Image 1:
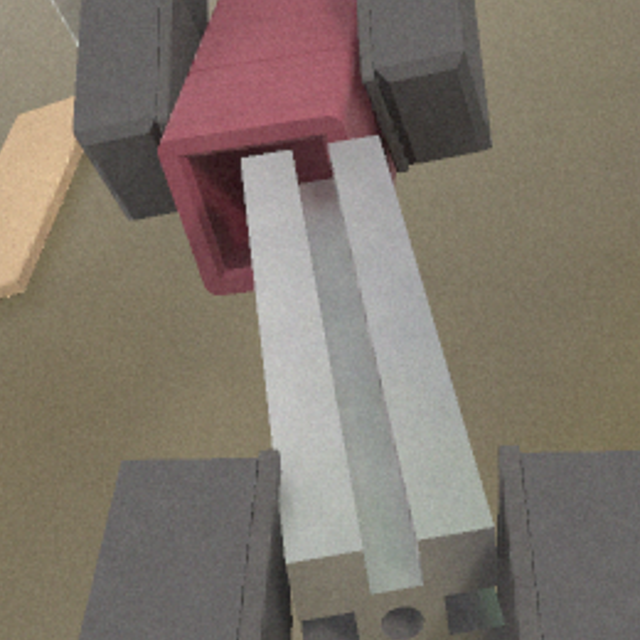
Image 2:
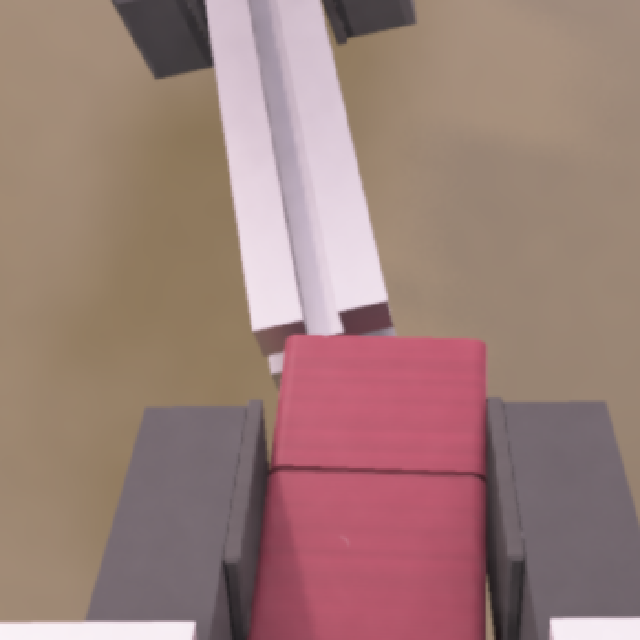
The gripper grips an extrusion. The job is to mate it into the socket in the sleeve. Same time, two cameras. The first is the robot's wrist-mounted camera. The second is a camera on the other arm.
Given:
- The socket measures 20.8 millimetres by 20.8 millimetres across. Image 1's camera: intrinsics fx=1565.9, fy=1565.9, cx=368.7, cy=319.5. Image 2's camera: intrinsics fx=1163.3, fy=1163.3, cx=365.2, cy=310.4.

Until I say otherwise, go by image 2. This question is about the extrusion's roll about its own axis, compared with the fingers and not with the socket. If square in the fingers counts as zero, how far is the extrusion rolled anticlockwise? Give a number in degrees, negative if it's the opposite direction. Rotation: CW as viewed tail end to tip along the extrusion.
+6
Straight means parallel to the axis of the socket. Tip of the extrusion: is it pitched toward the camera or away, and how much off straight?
Away, 2°
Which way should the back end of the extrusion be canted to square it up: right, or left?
It should be canted right.
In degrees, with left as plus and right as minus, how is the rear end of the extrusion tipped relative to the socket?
+14°
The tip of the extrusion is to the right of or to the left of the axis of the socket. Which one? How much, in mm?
left, 9.1 mm
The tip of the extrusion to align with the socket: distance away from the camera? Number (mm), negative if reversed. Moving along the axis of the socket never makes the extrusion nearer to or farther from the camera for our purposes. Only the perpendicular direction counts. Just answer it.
+1.6
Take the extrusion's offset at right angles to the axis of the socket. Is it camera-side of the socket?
Yes.
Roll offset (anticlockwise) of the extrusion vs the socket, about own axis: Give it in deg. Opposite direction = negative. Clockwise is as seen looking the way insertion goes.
-6
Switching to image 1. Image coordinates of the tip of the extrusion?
(319, 208)
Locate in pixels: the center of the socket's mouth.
(271, 209)
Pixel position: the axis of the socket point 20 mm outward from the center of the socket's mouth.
(249, 287)
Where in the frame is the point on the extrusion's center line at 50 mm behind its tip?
(357, 398)
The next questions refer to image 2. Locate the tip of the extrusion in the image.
(331, 350)
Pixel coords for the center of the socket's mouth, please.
(388, 392)
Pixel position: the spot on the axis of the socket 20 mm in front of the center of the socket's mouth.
(395, 287)
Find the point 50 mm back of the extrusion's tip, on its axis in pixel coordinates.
(287, 113)
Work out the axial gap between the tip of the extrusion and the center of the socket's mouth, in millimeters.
5.5 mm
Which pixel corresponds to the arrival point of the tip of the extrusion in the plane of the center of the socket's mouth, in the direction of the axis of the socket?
(328, 381)
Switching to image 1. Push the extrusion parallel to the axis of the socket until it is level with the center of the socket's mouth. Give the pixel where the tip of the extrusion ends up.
(324, 187)
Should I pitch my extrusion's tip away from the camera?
No.
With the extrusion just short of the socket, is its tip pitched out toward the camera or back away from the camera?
Back away from the camera
